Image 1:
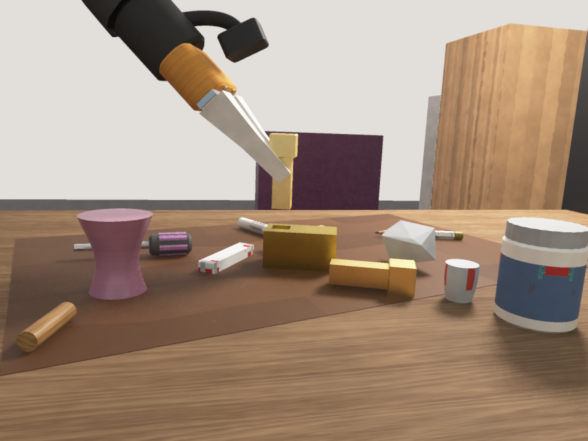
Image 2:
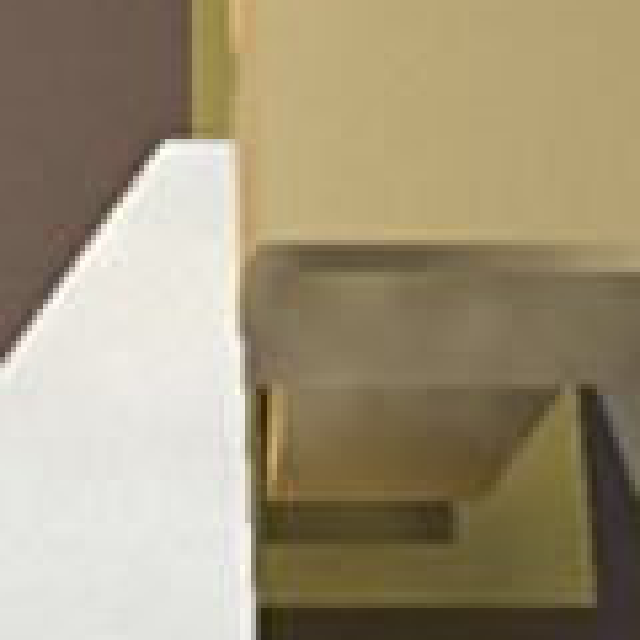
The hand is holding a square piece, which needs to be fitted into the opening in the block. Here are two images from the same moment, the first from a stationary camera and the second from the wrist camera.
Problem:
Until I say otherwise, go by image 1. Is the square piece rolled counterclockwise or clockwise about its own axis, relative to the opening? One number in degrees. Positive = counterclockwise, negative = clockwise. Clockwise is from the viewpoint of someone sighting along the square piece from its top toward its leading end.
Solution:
0
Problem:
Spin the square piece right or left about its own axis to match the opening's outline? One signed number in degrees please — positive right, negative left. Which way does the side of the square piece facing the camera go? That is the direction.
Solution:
0
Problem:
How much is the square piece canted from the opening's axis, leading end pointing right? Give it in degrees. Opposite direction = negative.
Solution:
0
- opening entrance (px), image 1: (281, 227)
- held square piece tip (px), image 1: (281, 207)
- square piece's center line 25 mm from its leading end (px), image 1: (282, 182)
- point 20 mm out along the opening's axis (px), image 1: (281, 207)
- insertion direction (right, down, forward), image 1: [-0.04, 0.98, 0.19]
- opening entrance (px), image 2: (355, 447)
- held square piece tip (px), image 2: (372, 396)
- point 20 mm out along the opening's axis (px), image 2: (372, 394)
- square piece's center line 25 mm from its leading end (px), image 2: (400, 310)
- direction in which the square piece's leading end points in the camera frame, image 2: [0.00, 0.43, 0.90]
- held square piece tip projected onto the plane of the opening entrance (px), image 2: (355, 448)
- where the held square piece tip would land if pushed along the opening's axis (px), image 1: (281, 227)
